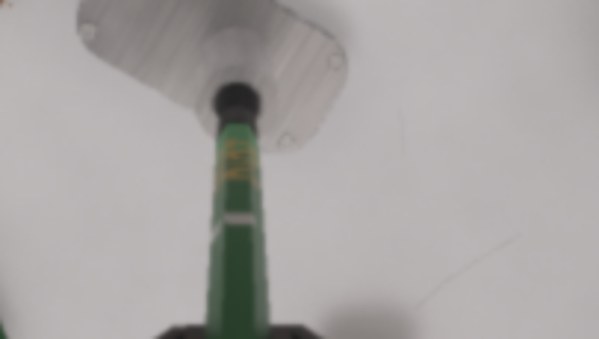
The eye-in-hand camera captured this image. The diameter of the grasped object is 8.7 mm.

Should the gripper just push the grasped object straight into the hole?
Yes. It's lined up and straight, so push it straight in.
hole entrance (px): [236, 105]
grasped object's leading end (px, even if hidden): [237, 124]
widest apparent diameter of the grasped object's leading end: 31 px
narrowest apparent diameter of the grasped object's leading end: 30 px
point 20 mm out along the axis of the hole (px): [237, 130]
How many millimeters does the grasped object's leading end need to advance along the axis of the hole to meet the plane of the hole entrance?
Unclear at this size: roughly 0 to 22 mm. A closer look would help.
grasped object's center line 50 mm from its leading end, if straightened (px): [237, 206]
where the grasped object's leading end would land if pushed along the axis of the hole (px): [236, 105]
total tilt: 0 degrees
